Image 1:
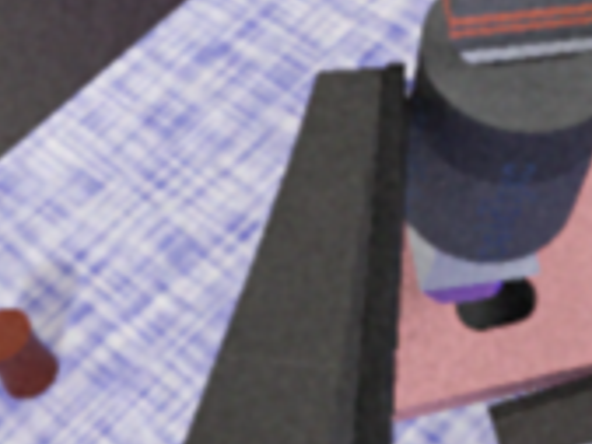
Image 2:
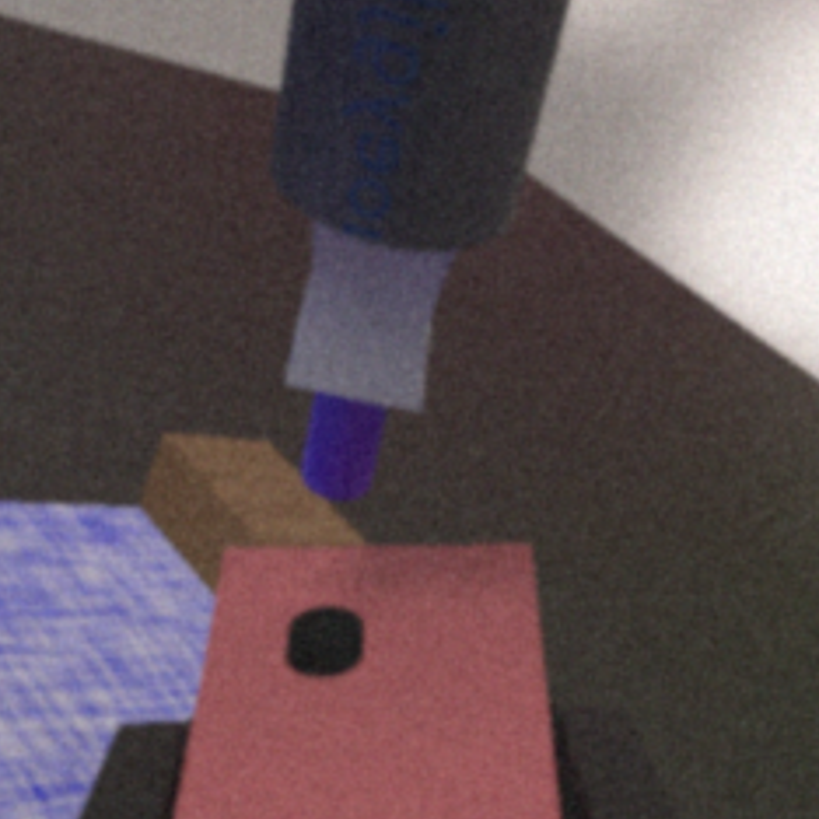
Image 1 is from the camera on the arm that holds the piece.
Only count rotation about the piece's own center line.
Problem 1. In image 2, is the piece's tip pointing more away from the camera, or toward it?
away

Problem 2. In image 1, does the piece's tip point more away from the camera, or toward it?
away

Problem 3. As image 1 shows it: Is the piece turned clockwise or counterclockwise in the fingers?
counterclockwise

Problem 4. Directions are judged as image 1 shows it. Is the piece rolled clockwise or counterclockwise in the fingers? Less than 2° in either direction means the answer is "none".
counterclockwise

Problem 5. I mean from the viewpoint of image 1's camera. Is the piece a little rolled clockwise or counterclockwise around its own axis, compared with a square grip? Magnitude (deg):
10° counterclockwise
